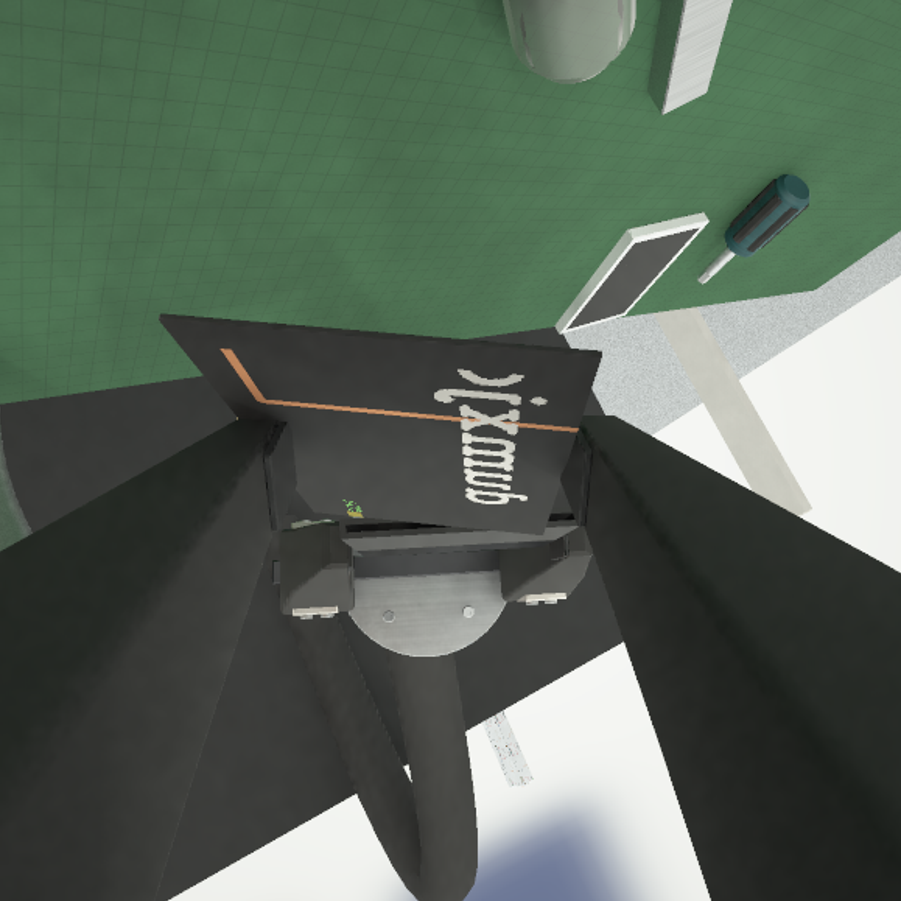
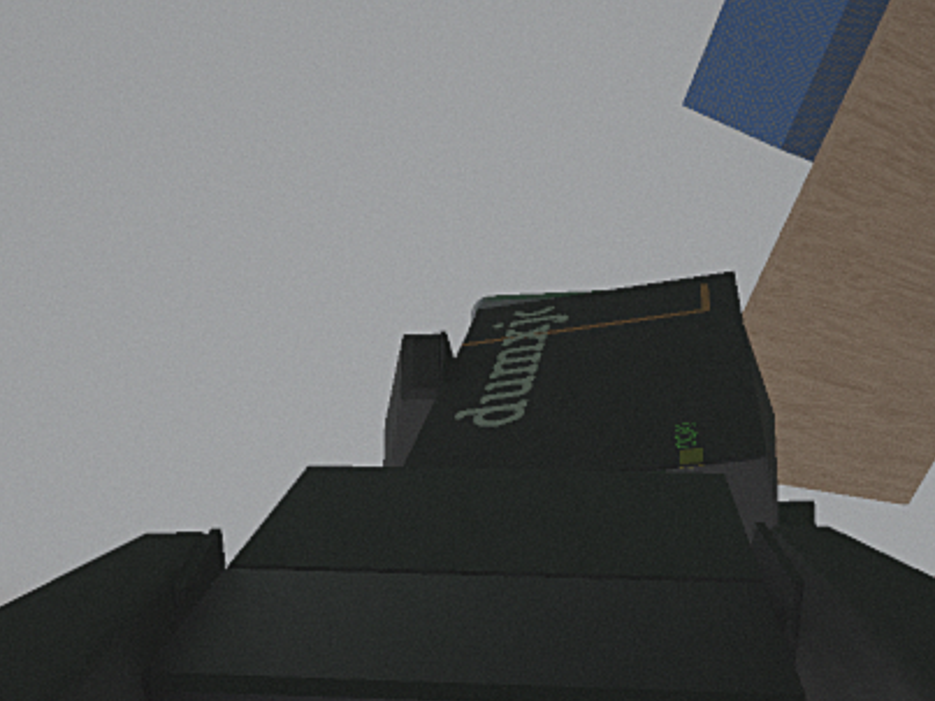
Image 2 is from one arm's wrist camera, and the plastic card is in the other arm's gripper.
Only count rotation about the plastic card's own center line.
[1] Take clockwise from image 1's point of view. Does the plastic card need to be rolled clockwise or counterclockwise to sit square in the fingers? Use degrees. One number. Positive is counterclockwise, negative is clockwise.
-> 8
